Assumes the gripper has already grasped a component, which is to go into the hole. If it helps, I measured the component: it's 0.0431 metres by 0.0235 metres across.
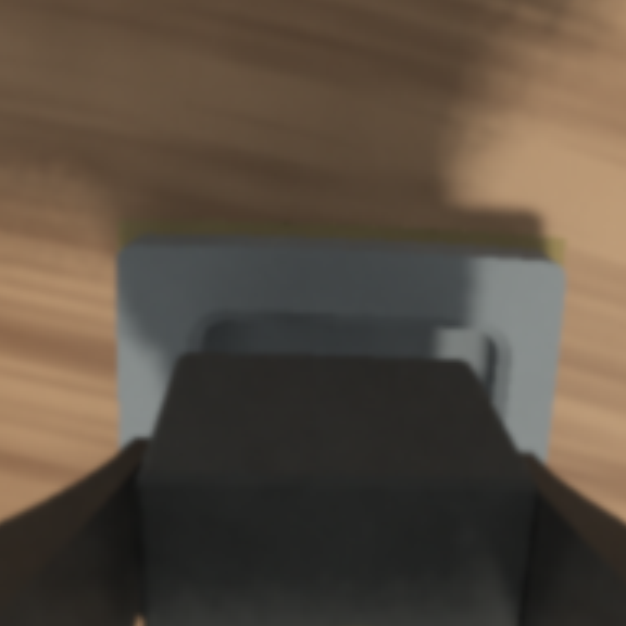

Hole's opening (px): [347, 410]
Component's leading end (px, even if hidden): [322, 429]
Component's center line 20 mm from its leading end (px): [327, 485]
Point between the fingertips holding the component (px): [331, 491]
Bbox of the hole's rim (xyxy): [199, 322, 501, 495]
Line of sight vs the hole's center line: 18 deg
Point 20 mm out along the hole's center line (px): [349, 454]
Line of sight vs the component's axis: 21 deg
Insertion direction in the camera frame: [0.00, -0.38, 0.92]
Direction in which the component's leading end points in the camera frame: [-0.04, -0.42, 0.91]
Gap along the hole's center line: 10.4 mm
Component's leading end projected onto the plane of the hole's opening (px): [322, 408]
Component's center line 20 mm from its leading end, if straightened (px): [320, 479]
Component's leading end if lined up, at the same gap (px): [348, 432]
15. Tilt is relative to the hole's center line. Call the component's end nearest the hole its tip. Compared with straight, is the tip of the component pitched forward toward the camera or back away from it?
The tip is pitched forward toward the camera.
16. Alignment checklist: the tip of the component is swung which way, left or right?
left
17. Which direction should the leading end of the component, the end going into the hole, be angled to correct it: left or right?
right
